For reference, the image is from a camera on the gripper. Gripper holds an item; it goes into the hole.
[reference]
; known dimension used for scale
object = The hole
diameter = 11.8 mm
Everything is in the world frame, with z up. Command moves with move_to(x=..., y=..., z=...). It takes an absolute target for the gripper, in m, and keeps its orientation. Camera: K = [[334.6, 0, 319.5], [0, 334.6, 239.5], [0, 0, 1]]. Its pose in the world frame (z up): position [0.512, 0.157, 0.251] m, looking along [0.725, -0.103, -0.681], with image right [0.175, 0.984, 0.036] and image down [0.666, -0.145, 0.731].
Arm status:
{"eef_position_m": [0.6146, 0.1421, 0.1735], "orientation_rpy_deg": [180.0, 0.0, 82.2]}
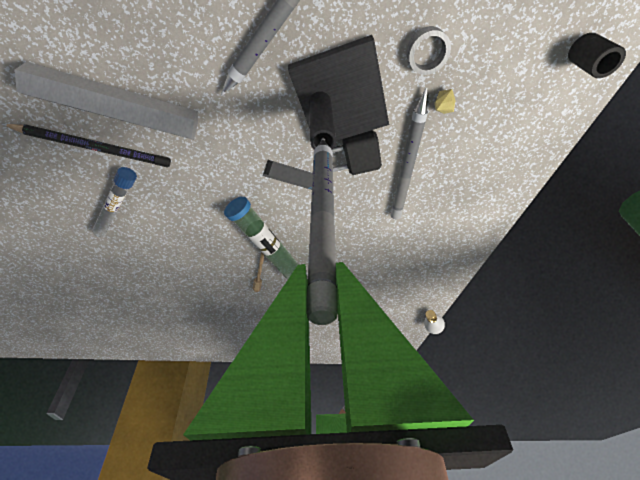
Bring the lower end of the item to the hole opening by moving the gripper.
move_to(x=0.6167, y=0.1419, z=0.1733)

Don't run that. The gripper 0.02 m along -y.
move_to(x=0.6146, y=0.1221, z=0.1735)
